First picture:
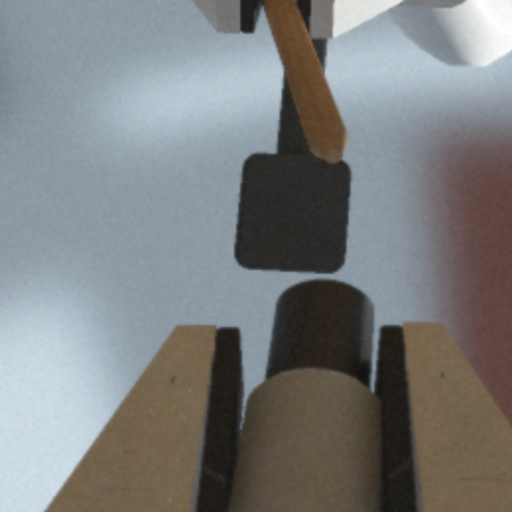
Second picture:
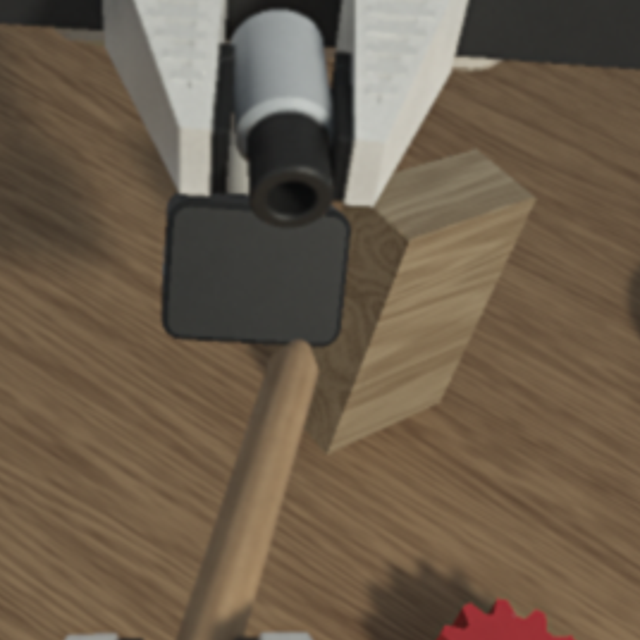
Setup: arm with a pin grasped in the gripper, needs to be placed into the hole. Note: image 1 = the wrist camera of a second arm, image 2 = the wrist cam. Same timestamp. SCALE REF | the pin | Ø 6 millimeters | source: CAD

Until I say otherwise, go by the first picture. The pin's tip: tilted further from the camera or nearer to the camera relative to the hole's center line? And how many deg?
Nearer, 7°
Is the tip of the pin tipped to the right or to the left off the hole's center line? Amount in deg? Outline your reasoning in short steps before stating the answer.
Tip at (334, 156)
30 mm back along its center line: (294, 47)
If it were straight, that would be at (347, 31)
The difference has a component of 51.4 px to the left
At about 5.92 px/mm, that's 51.4 / 5.92 = 8.7 mm
Its rear end leans asin(8.7 / 30) = 17° that way, so its tip points to the right
Final answer: Right, 17°
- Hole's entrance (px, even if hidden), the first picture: (325, 307)
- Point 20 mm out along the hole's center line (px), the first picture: (338, 183)
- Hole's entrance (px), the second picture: (291, 200)
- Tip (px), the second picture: (299, 347)
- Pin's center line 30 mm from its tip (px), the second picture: (235, 554)
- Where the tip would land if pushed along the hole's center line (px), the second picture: (285, 193)
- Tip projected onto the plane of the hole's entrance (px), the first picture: (317, 313)
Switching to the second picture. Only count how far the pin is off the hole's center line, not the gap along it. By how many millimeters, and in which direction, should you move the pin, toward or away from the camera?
1.4 mm away from the camera
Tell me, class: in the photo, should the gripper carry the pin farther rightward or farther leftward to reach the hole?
It should carry it farther rightward.
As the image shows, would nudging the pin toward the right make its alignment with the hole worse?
No
